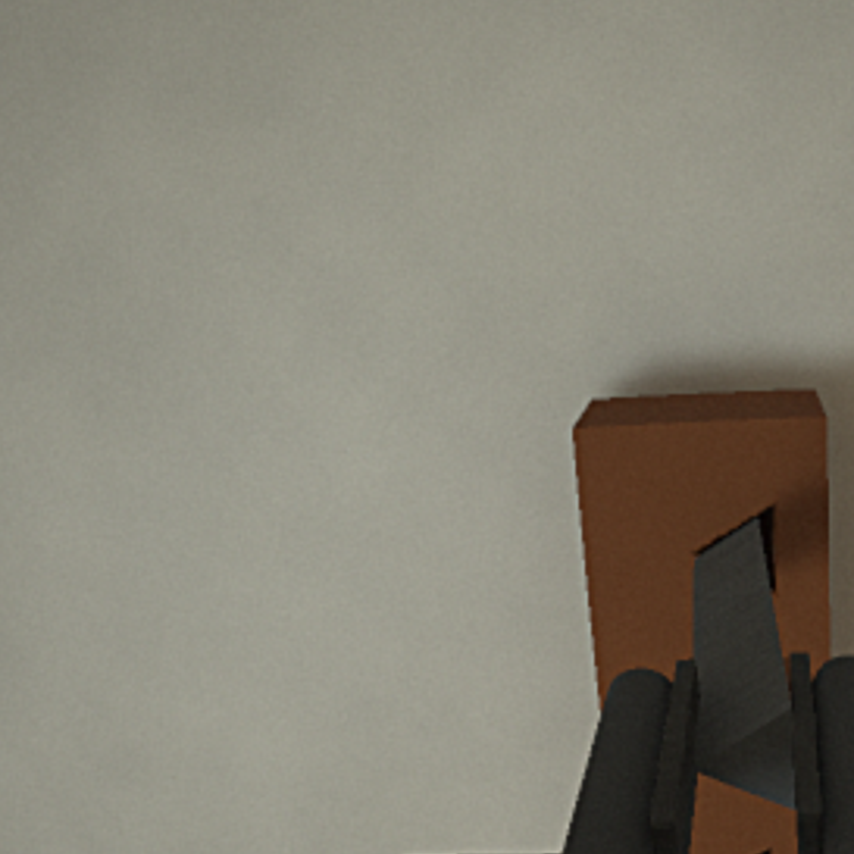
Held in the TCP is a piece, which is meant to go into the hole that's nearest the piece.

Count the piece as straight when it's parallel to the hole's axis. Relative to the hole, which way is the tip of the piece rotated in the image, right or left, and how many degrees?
Left, 2 degrees
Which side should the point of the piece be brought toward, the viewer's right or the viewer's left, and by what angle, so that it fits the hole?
The viewer's right, 2°
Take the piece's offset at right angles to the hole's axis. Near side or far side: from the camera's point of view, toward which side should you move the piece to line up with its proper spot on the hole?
Far side
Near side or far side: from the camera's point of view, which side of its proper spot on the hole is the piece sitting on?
Near side
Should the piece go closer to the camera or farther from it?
Farther
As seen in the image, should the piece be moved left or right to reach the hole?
Right
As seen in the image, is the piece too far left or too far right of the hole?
Too far left
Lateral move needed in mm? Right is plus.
2 mm
